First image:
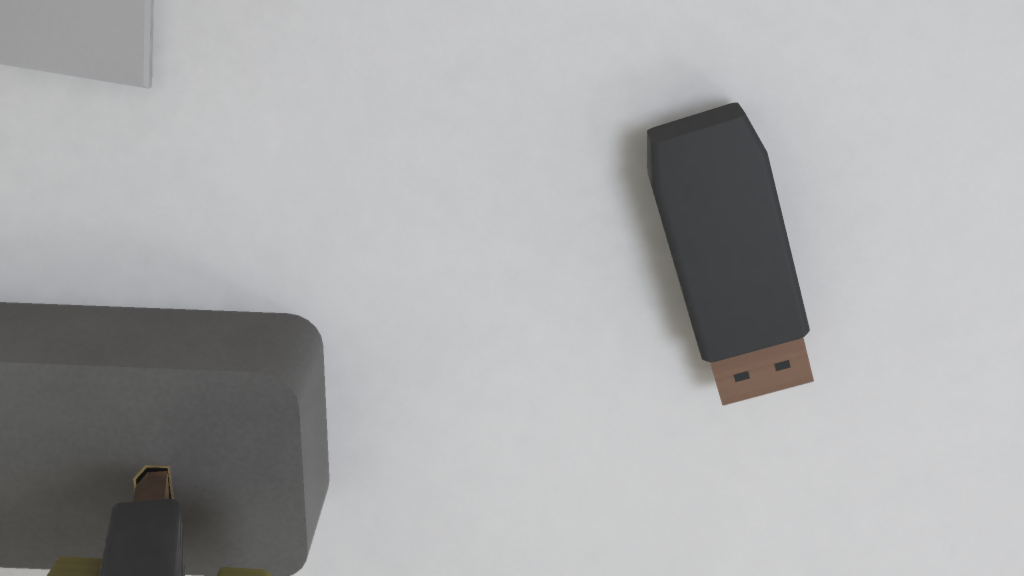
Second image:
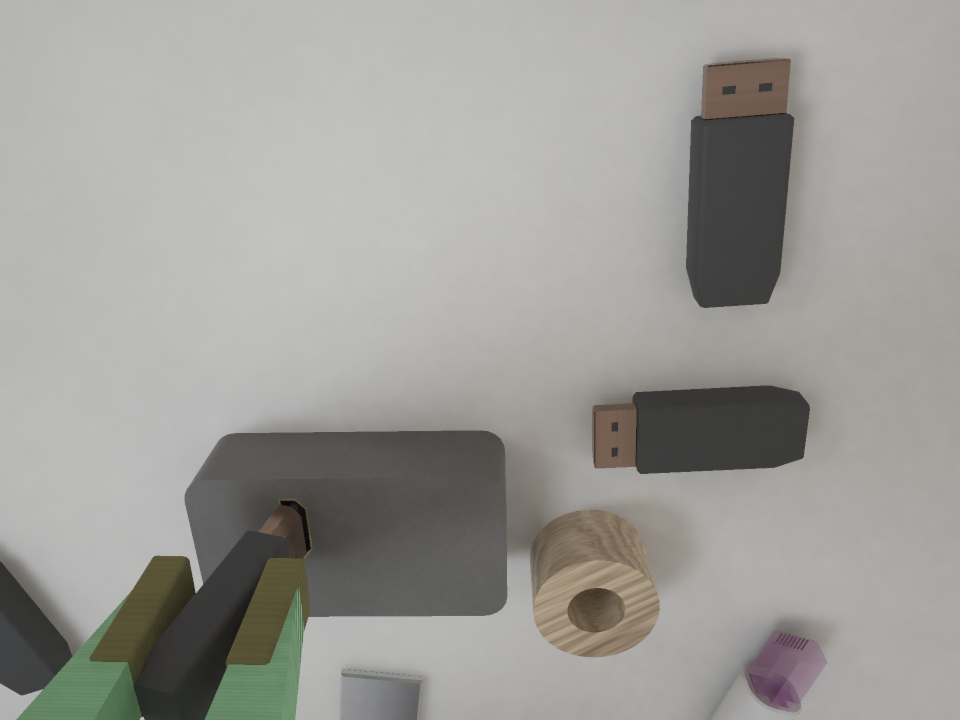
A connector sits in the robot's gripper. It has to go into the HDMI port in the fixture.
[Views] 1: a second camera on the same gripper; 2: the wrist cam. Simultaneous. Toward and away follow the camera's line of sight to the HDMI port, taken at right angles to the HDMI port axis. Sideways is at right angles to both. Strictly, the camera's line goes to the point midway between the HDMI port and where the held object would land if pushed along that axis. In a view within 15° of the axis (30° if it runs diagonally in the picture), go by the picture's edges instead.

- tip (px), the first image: [154, 513]
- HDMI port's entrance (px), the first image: [156, 508]
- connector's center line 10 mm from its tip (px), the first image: [149, 552]
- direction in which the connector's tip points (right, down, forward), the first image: [-0.24, -0.35, 0.91]
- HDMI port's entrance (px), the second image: [296, 529]
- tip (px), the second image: [294, 532]
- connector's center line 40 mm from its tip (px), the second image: [175, 697]
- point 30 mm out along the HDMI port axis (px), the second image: [254, 638]
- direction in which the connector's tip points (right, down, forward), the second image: [0.27, -0.47, 0.84]
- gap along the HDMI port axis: 1.2 mm
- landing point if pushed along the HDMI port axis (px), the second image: [296, 528]
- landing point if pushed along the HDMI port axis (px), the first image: [156, 508]
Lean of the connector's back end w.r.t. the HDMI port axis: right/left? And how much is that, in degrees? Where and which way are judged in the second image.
left, 12 degrees
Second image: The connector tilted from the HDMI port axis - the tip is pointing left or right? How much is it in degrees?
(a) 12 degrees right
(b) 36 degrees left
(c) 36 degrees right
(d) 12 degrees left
a
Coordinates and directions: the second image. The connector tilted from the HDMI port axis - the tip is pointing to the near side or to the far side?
near side
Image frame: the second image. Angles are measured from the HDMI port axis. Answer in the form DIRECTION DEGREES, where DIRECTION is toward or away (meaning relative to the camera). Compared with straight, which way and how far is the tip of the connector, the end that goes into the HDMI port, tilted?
toward 10
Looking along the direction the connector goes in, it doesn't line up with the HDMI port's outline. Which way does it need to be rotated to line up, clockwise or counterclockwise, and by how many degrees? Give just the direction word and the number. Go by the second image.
counterclockwise 2
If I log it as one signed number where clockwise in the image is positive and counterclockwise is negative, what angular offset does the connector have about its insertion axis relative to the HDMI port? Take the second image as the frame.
2°
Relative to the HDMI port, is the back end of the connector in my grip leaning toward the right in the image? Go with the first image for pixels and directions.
Yes
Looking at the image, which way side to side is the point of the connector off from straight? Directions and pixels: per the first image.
Left
